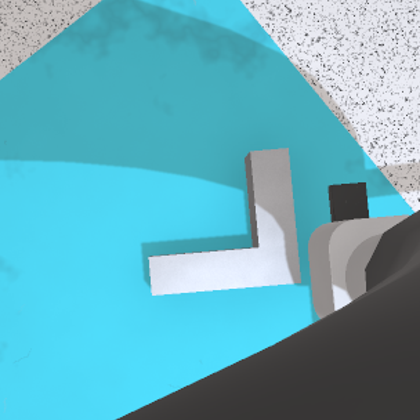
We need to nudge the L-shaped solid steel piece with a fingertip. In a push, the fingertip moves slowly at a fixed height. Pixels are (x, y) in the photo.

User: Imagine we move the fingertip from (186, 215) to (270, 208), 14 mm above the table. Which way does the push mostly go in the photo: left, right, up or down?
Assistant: right

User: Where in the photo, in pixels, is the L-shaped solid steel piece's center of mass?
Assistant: (241, 241)

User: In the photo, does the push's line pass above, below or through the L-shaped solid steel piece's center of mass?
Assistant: Above it

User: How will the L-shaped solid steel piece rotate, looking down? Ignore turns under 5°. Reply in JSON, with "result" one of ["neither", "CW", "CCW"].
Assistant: {"result": "CW"}
